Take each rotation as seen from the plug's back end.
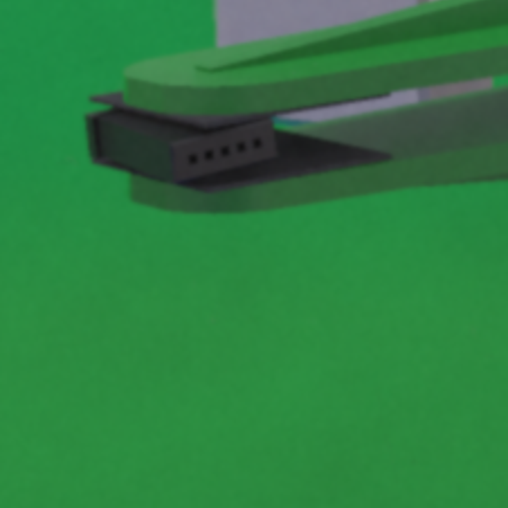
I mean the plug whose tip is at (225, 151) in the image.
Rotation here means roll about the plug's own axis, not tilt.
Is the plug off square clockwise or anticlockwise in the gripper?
Clockwise
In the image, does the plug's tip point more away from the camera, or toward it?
Toward
